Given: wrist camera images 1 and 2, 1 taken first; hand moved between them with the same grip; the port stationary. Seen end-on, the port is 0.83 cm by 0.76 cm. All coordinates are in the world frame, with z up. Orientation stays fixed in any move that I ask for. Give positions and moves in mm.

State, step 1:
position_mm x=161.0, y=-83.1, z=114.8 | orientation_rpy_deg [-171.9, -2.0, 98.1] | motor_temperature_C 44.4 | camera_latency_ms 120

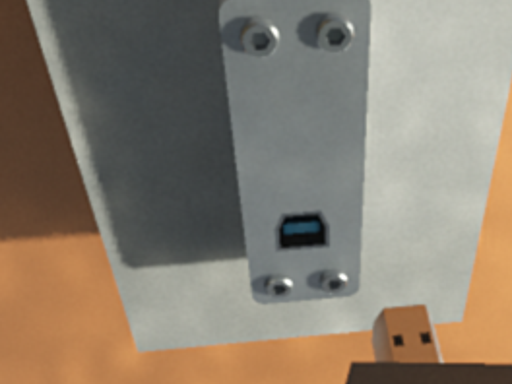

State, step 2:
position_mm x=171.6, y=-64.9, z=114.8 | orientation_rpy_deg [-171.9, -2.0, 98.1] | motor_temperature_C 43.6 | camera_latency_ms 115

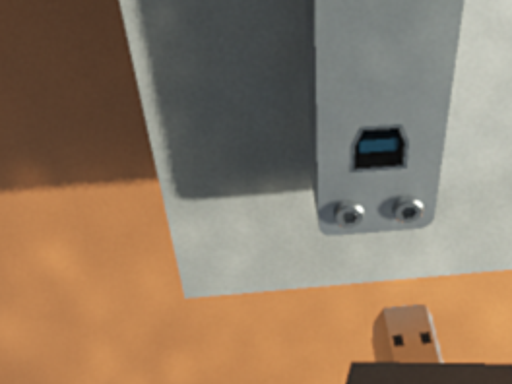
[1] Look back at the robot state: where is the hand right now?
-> x=171.6, y=-64.9, z=114.8
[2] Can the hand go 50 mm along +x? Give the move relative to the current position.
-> x=50.0, y=0.0, z=0.0
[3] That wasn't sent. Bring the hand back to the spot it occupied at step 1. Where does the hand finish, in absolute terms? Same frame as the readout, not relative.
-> x=161.0, y=-83.1, z=114.8
